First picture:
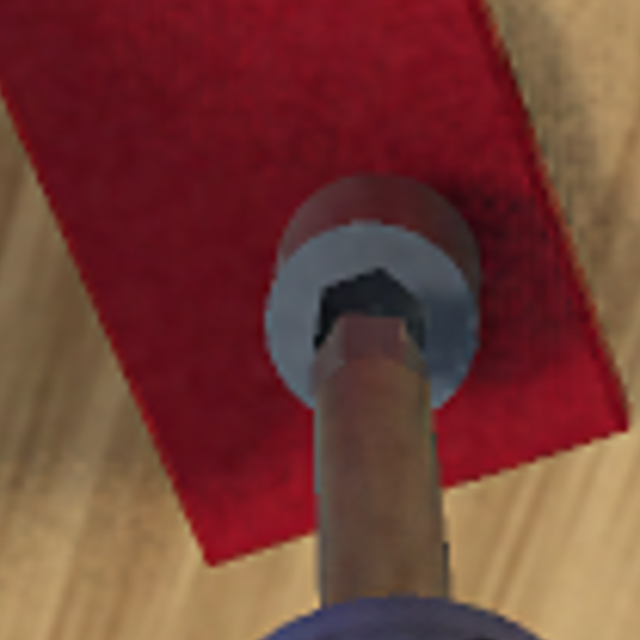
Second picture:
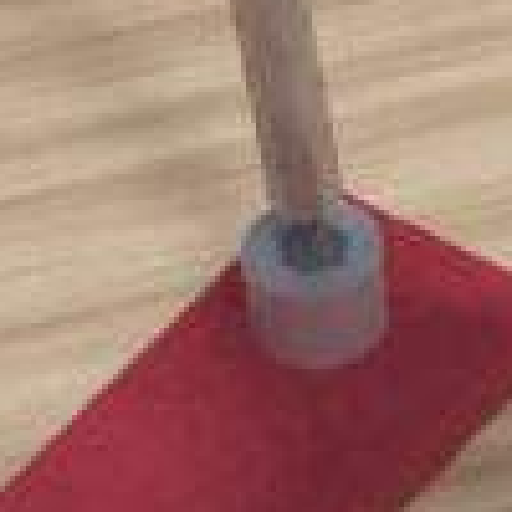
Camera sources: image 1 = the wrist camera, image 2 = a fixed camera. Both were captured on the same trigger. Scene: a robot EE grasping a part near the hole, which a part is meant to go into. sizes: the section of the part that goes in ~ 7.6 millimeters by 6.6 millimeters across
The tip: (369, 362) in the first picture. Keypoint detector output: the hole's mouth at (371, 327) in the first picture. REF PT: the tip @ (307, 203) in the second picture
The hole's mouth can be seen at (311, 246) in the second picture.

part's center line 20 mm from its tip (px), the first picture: (377, 472)
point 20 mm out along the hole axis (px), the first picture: (354, 442)
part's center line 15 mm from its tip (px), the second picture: (286, 91)
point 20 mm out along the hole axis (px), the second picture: (297, 104)
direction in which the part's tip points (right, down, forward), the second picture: [0.14, 0.77, 0.63]
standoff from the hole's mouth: 6.0 mm
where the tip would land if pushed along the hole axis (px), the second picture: (311, 245)
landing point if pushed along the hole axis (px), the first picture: (374, 329)
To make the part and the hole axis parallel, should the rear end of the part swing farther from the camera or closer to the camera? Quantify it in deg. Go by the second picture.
3 degrees closer
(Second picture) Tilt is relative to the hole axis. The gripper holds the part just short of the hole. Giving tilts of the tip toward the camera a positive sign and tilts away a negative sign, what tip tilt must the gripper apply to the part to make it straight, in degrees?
-3°
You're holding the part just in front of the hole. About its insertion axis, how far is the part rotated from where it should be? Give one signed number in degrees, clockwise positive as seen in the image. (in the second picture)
+22°
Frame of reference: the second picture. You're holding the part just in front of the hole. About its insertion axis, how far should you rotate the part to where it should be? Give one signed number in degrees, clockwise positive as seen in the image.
-22°
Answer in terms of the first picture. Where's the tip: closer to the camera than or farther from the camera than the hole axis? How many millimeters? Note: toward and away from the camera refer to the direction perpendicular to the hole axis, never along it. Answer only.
0.1 mm farther
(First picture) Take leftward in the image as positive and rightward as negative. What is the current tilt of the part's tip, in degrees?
4°
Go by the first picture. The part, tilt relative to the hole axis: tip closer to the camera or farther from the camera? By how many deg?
2 degrees farther
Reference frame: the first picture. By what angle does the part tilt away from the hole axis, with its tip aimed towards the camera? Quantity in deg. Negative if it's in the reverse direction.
-2
